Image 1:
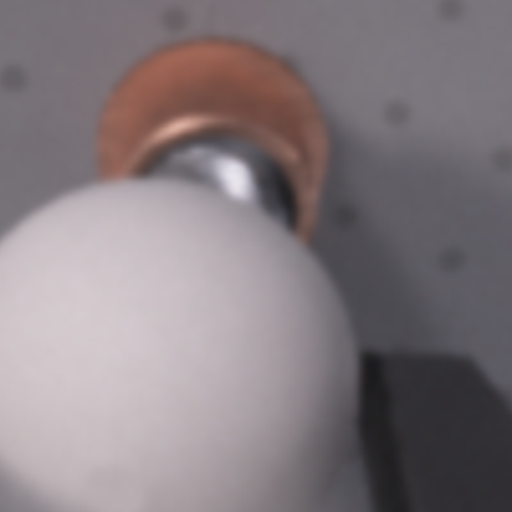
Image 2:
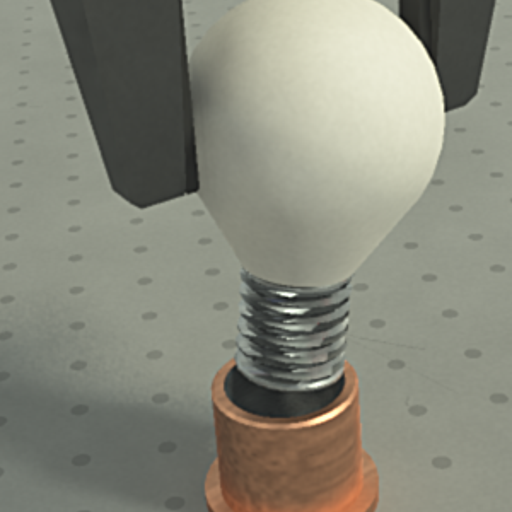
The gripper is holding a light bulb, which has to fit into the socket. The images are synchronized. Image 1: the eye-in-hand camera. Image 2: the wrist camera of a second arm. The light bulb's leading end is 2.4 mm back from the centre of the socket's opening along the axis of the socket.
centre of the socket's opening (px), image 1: (214, 213)
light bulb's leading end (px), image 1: (209, 218)
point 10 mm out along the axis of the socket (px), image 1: (217, 260)
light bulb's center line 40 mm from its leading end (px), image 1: (132, 437)
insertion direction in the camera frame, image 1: [-0.02, -0.33, 0.95]
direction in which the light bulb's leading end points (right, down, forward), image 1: [0.14, -0.32, 0.94]
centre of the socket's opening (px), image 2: (284, 381)
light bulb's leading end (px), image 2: (289, 366)
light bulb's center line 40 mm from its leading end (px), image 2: (313, 54)
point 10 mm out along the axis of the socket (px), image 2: (279, 311)
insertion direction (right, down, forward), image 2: [0.07, 0.93, 0.35]
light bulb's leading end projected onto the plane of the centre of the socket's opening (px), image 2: (290, 382)
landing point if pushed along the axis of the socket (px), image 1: (209, 207)
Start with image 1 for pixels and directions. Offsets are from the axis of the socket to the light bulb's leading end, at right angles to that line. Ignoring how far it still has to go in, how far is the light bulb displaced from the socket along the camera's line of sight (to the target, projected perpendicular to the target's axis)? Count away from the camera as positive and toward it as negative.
-0.7 mm
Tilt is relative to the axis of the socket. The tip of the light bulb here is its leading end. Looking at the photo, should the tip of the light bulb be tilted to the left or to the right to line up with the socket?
To the left.
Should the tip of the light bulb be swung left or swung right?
It should be swung left.
